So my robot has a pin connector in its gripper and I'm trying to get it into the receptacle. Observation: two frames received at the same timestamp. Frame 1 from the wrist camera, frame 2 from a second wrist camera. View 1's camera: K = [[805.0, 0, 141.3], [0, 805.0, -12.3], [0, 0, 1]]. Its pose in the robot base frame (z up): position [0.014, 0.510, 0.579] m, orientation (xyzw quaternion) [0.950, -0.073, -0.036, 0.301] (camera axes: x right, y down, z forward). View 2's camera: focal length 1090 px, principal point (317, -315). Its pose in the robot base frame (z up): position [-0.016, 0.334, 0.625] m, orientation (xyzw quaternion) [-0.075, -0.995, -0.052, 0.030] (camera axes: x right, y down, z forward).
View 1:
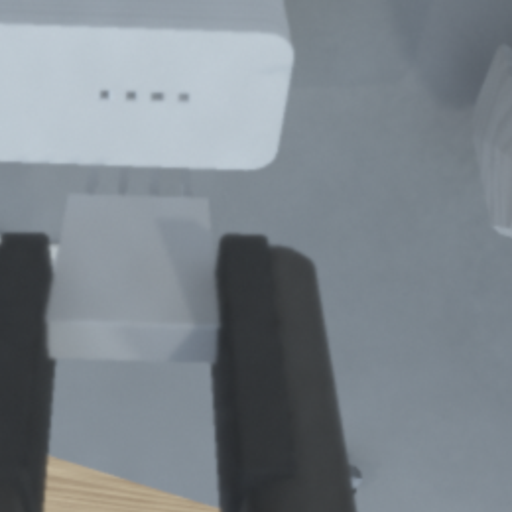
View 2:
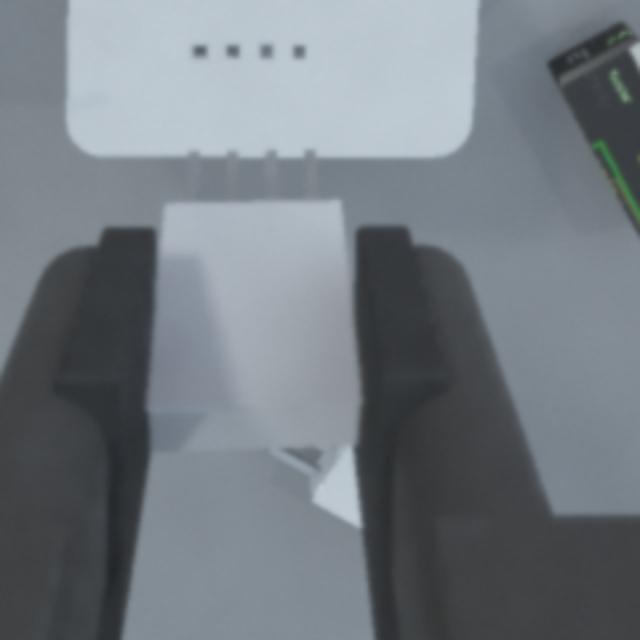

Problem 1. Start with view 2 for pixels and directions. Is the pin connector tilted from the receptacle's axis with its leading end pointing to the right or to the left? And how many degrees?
right, 0.2°

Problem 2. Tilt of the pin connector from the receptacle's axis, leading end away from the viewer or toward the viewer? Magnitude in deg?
toward, 14.0°

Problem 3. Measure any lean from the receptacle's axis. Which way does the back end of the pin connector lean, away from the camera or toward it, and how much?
Away from the camera, 14.0 degrees.

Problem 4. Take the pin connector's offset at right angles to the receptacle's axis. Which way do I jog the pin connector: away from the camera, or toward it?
toward

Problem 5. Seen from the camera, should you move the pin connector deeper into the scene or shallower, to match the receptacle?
Shallower

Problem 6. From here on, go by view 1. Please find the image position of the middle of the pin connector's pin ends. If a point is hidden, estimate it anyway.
(139, 171)

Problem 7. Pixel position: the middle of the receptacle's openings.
(144, 96)

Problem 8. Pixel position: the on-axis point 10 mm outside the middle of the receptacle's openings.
(142, 134)

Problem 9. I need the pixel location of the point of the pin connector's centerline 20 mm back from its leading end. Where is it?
(136, 251)

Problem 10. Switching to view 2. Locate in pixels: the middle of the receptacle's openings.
(249, 52)

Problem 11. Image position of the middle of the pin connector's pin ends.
(252, 154)

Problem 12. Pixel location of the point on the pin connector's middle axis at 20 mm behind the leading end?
(253, 284)

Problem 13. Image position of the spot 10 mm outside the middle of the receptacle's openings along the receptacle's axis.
(250, 82)

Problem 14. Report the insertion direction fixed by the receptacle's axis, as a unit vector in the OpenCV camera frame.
[-0.07, -0.10, 0.99]

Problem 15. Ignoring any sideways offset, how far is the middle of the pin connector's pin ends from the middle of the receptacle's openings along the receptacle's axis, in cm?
2.2 cm

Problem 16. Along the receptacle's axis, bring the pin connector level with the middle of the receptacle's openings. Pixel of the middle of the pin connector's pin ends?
(251, 77)

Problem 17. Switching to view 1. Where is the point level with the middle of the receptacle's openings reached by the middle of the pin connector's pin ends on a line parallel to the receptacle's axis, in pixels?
(142, 81)
